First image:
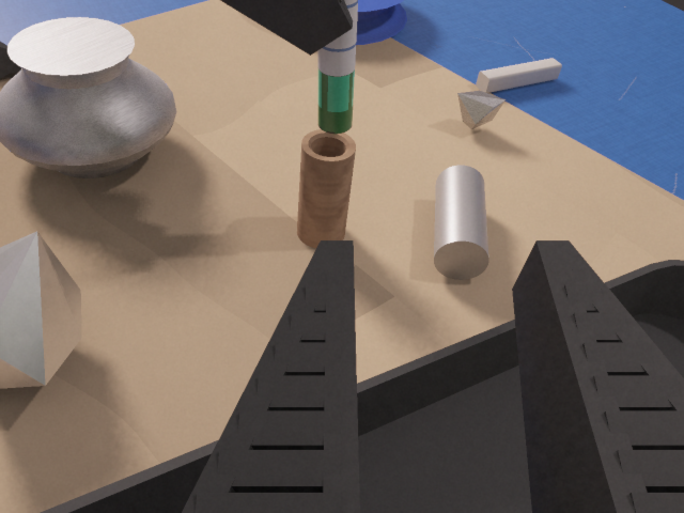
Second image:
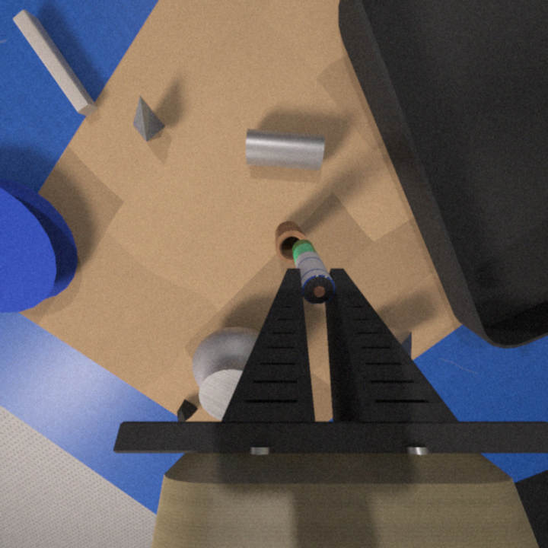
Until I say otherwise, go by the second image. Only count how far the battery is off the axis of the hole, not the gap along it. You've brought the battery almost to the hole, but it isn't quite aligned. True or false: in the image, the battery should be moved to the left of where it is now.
True

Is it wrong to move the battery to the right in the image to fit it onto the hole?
Yes

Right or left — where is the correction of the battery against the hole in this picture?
Left

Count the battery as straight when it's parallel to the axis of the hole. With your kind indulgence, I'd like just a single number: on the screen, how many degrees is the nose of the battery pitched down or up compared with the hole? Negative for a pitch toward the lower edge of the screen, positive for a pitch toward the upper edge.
+3°

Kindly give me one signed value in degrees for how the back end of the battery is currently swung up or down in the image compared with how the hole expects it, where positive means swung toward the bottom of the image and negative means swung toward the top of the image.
+3°

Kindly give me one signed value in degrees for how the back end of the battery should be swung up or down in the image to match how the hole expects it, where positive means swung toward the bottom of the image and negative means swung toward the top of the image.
-3°

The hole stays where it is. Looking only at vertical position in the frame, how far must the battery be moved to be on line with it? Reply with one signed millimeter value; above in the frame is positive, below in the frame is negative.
-1 mm

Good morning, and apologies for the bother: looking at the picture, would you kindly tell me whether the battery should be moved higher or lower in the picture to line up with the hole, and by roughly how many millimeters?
Lower, by 1 mm
